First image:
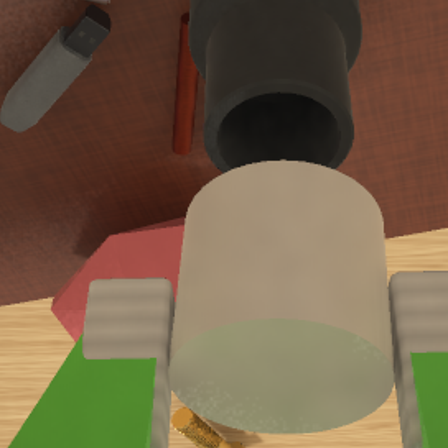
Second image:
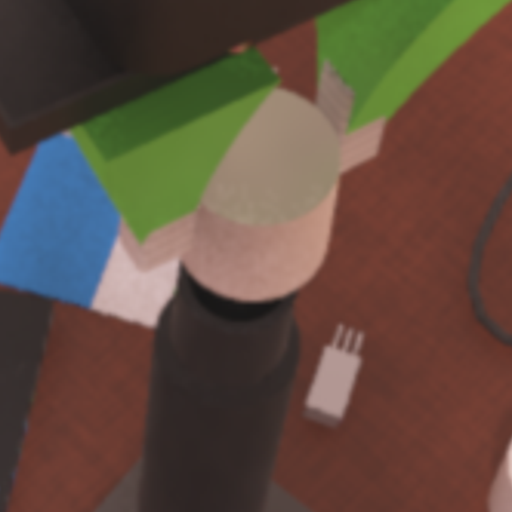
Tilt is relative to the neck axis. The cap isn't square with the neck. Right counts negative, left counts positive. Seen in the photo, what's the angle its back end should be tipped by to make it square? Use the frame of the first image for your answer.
-3°
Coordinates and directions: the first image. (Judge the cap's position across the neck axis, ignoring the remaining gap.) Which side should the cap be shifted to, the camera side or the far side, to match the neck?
The camera side, 0.9 mm.
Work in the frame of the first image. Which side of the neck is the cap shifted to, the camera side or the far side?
The far side, 0.9 mm.
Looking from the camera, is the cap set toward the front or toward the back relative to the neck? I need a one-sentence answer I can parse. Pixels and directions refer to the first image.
It is set toward the back.
